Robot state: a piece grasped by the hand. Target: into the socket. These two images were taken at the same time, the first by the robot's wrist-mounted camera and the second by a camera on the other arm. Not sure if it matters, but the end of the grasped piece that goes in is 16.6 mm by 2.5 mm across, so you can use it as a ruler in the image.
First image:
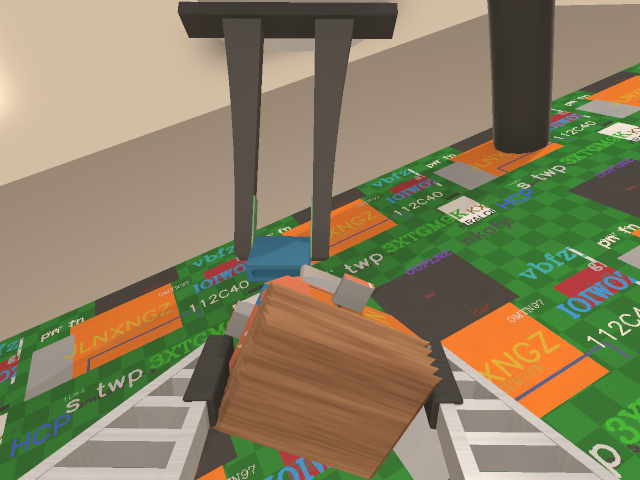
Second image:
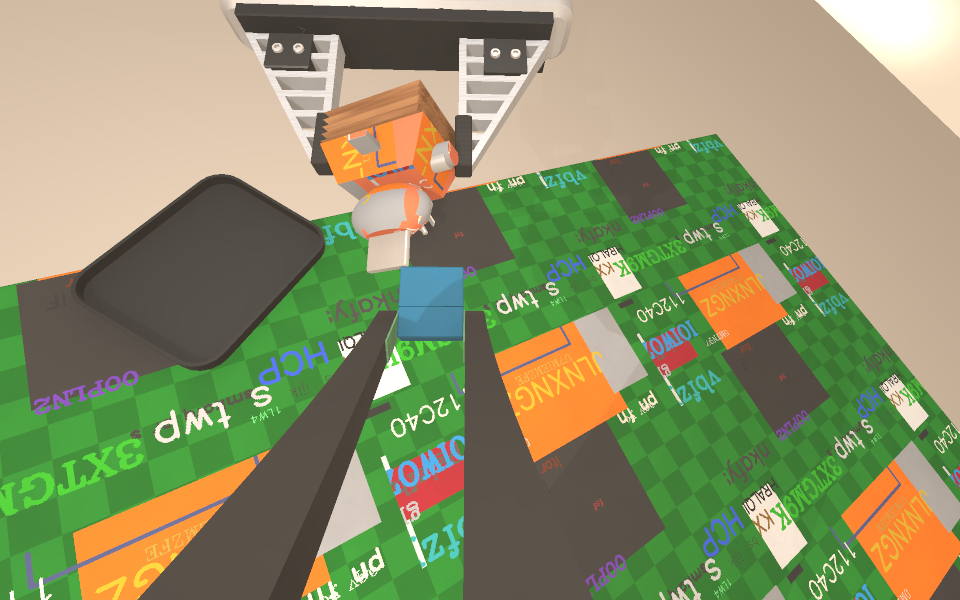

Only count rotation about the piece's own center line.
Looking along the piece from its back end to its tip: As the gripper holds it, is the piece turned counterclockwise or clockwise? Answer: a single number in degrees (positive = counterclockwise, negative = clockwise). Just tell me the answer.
-24
